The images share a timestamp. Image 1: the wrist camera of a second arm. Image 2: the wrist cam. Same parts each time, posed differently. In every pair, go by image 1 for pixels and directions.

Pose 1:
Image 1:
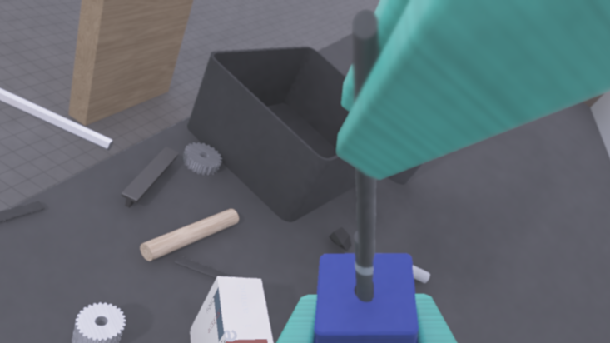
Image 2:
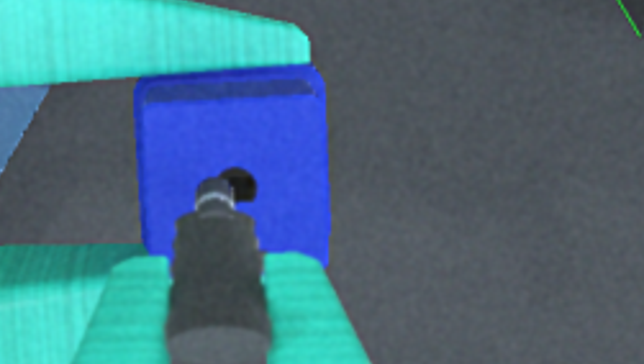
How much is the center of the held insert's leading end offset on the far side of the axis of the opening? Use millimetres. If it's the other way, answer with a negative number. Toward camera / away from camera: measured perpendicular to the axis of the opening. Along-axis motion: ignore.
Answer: -2.2
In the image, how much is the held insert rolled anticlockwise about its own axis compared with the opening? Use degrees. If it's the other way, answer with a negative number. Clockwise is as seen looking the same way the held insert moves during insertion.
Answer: -2
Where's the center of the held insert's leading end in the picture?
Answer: [366, 293]
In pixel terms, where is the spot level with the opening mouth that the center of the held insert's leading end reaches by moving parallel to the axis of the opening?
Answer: [366, 299]
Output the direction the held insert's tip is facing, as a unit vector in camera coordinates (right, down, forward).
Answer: [0.00, 0.66, 0.75]

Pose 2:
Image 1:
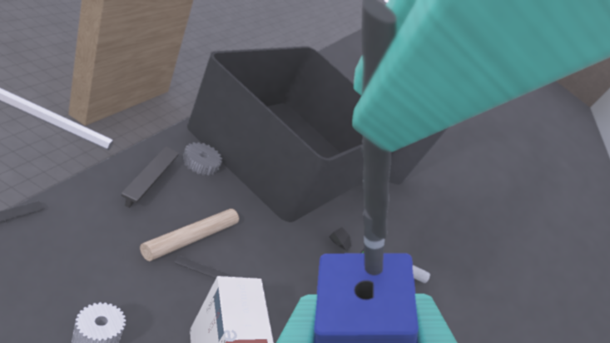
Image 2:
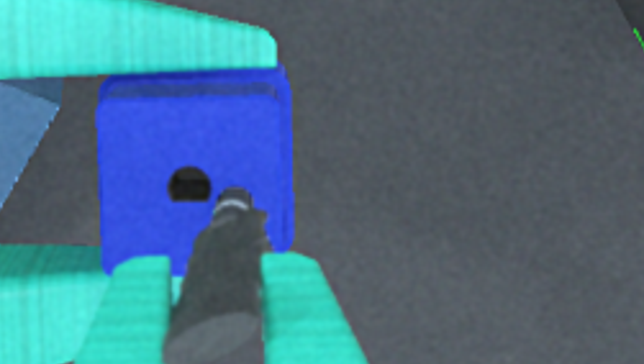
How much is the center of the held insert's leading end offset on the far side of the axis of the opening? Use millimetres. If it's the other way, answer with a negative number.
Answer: 4.6
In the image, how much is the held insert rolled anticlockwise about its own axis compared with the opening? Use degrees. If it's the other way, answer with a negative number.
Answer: 24
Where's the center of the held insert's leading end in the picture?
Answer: [374, 267]
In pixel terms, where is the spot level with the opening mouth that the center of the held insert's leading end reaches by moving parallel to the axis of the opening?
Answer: [374, 270]
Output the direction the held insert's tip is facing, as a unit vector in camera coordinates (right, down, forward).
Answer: [0.00, 0.65, 0.76]

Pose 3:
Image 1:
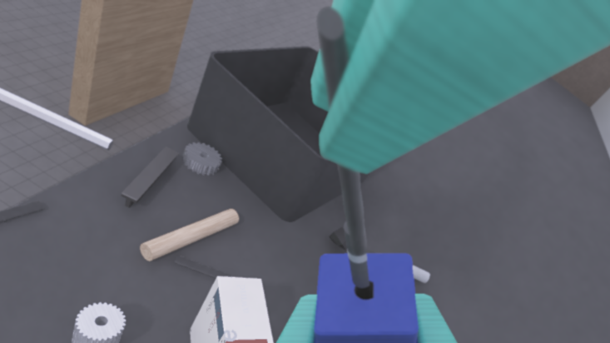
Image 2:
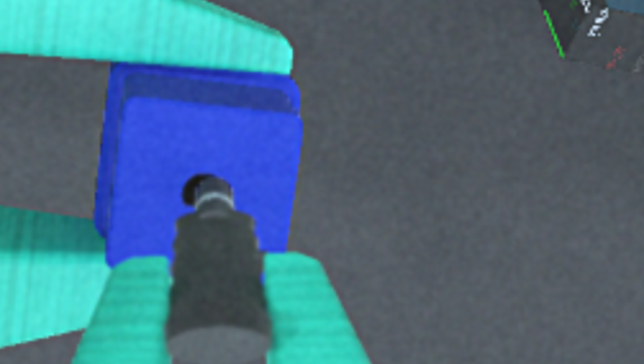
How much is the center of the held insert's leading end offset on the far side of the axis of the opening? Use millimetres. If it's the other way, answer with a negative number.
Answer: 0.8
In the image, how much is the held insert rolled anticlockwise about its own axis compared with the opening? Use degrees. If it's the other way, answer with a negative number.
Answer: 9
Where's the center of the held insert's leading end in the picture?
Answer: [362, 279]
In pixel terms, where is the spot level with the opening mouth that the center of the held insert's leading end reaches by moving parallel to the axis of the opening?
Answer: [362, 286]
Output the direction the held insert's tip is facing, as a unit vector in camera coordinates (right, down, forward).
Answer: [0.06, 0.61, 0.79]

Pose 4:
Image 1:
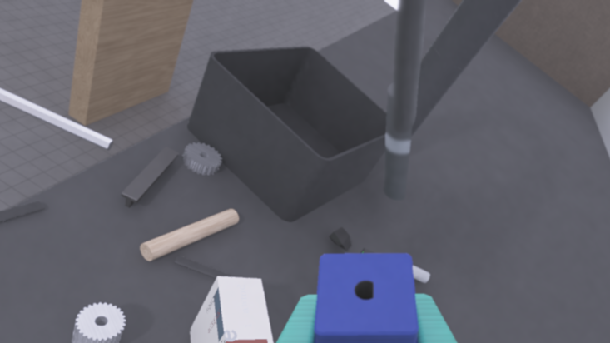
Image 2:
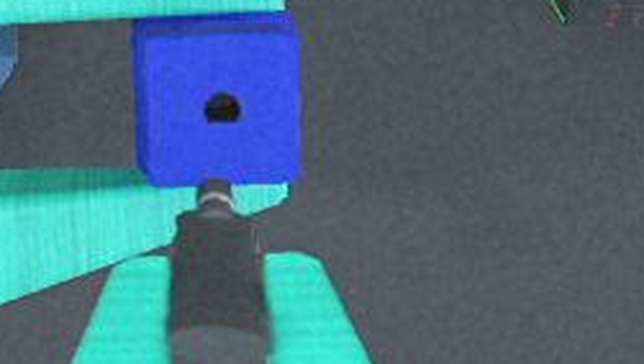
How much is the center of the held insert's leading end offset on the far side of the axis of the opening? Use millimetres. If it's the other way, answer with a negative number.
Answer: -2.3
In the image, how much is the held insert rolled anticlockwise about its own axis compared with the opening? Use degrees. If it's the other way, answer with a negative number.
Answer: -7
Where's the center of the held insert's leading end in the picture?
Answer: [397, 190]
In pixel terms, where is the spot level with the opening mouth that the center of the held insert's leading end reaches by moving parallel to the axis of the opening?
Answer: [390, 301]
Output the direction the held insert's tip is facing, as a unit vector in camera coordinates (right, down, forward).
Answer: [0.00, 0.63, 0.78]
